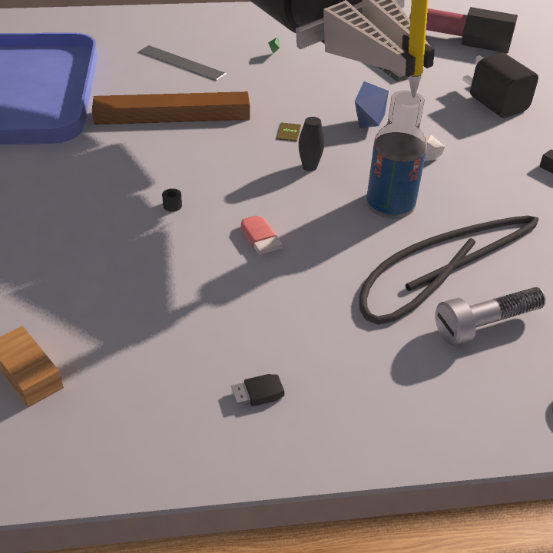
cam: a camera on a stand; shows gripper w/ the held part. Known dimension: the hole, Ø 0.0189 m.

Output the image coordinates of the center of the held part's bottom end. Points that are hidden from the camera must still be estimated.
(413, 97)
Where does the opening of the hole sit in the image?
(407, 98)
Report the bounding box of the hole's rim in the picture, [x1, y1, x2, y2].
[395, 92, 420, 105]
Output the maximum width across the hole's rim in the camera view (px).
26
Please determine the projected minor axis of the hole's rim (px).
13
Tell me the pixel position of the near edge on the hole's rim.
(406, 105)
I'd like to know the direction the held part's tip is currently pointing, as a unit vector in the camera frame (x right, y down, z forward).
[0.07, 0.68, 0.73]
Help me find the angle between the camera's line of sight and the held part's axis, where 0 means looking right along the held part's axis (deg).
56
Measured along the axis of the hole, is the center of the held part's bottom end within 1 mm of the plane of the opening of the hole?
Yes
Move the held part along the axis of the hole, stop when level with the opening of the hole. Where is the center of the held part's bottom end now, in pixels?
(413, 97)
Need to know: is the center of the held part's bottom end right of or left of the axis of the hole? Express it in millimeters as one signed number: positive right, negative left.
4
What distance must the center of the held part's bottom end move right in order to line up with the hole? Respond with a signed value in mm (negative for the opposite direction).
-4
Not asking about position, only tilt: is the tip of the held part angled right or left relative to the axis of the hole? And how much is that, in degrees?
5° right
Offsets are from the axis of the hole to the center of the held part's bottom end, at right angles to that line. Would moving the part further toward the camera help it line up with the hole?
Yes
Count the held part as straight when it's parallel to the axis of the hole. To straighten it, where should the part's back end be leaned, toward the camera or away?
It should be leaned away from the camera.
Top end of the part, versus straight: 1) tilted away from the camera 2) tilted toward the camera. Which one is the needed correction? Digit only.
1
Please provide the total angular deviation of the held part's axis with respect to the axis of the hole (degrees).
7
